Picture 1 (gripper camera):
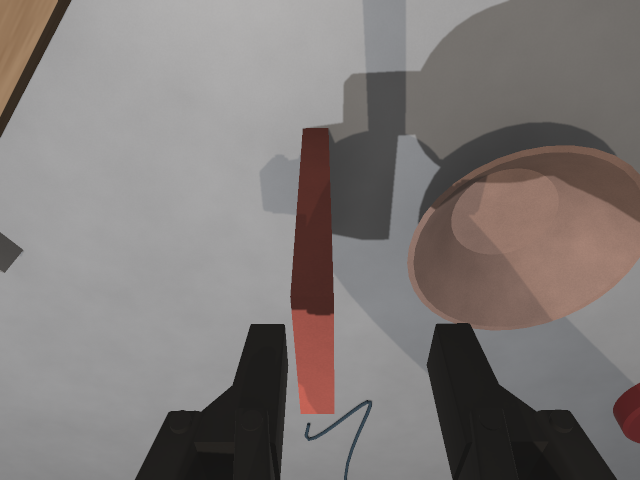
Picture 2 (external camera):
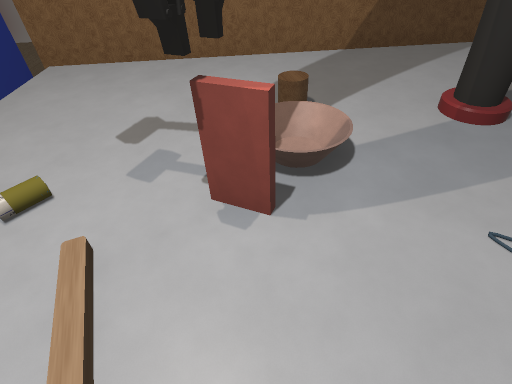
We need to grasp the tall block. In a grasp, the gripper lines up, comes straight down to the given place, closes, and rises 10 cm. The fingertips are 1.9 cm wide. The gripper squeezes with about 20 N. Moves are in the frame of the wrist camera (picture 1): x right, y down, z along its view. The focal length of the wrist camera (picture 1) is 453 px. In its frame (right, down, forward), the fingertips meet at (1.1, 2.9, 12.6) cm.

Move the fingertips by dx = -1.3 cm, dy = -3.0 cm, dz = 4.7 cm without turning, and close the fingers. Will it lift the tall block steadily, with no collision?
Yes

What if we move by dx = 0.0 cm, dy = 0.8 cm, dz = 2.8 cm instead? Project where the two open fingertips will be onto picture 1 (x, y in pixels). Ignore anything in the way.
(292, 350) and (410, 350)

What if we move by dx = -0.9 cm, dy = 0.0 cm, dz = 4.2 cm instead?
(270, 319) and (378, 319)

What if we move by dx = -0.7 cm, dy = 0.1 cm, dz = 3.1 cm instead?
(273, 328) and (389, 328)
